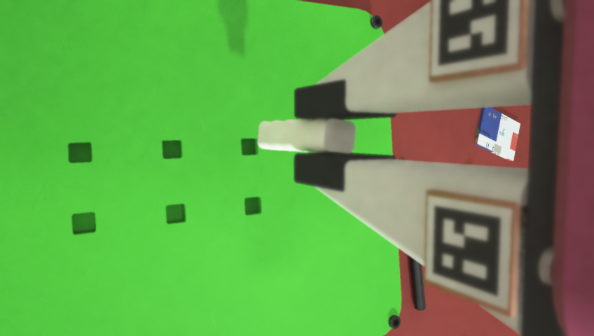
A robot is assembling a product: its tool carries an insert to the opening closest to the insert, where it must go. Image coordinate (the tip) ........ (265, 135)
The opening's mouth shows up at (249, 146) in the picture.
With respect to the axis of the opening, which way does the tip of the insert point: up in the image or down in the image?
up
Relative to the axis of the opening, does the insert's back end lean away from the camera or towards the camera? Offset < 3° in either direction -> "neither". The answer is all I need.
away
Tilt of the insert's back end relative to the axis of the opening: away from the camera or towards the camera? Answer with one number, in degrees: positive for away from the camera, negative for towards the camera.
5
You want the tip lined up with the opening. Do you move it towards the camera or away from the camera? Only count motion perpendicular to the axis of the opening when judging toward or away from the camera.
towards
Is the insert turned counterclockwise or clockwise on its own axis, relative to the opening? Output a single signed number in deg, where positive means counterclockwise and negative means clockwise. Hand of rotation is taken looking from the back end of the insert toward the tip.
-7
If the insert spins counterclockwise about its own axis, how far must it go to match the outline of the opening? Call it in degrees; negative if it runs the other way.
7
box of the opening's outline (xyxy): [240, 137, 258, 155]
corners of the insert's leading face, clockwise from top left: (258, 126), (273, 128), (272, 145), (256, 143)
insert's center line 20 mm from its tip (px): (293, 135)
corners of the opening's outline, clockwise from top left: (240, 137), (257, 137), (258, 154), (241, 155)
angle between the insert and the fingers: 0°
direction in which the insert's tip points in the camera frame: [-0.52, -0.06, 0.85]
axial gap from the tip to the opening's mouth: 16.4 mm
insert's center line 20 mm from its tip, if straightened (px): (287, 130)
